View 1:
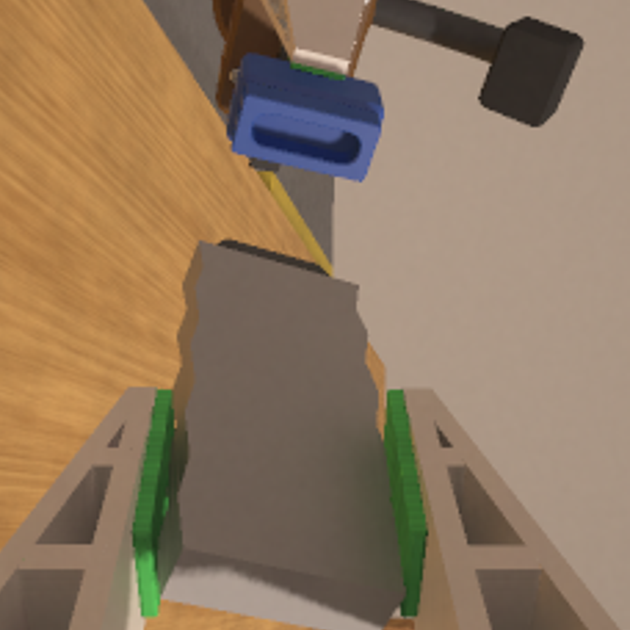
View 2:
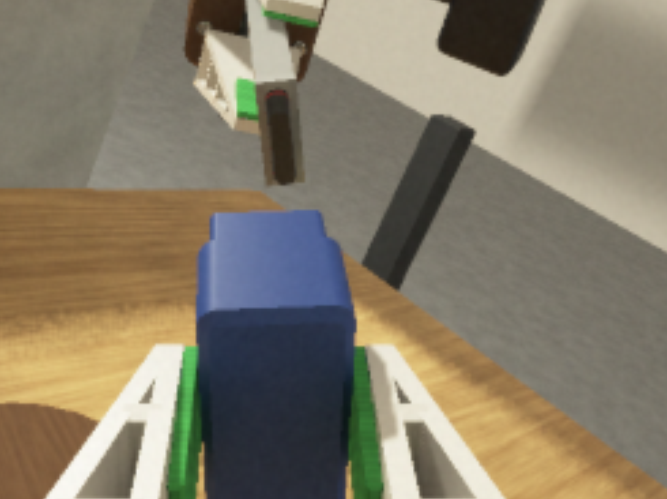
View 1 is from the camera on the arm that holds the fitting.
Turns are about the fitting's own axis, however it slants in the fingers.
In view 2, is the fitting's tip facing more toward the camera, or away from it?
toward
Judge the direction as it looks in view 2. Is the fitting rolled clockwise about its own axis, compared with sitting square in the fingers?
no
